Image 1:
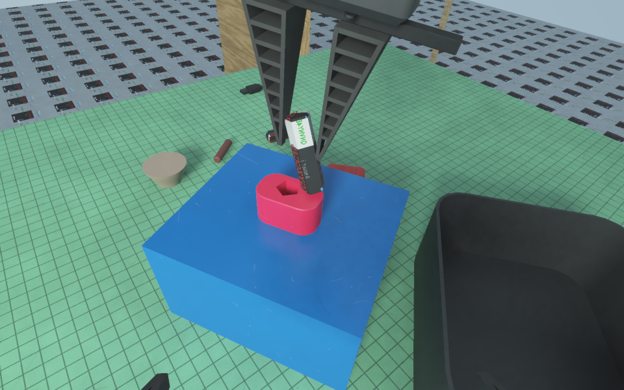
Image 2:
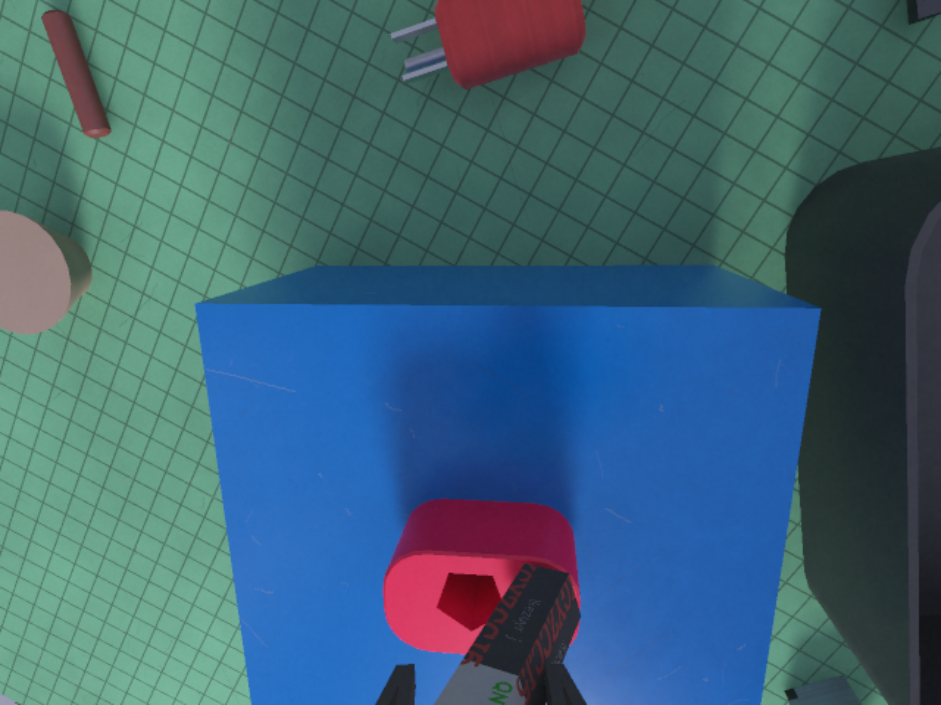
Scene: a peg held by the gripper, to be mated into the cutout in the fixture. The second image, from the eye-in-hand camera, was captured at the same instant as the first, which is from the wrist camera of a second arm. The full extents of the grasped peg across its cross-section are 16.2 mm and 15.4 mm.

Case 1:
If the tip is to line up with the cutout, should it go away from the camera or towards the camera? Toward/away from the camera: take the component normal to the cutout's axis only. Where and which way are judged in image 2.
away
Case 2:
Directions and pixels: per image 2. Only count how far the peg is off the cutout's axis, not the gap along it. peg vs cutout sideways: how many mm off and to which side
17.0 mm, right
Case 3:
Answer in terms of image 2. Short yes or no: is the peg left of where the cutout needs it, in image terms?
No
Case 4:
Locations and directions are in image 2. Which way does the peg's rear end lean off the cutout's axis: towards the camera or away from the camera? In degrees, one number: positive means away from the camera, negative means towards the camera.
-3
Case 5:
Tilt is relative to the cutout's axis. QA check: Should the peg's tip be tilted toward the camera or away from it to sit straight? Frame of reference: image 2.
The tip should be tilted 3° toward the camera.
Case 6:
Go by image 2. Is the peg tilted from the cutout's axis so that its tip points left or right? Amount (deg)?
17° right
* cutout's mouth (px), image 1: (288, 188)
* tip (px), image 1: (314, 189)
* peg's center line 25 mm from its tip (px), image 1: (306, 156)
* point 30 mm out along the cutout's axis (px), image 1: (288, 152)
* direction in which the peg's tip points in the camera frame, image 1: [0.20, 0.83, 0.53]
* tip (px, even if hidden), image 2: (546, 593)
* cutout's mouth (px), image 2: (471, 600)
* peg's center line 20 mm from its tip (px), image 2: (517, 648)
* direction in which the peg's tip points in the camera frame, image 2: [0.41, -0.19, 0.89]
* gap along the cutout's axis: 2.0 mm
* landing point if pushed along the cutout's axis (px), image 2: (546, 587)
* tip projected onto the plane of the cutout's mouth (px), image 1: (314, 191)
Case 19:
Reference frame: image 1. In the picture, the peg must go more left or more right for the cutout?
More left
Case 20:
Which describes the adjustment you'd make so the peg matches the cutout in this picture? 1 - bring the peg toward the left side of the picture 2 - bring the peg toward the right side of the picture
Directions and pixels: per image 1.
1
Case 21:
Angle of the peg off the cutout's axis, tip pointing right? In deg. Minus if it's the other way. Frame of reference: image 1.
14
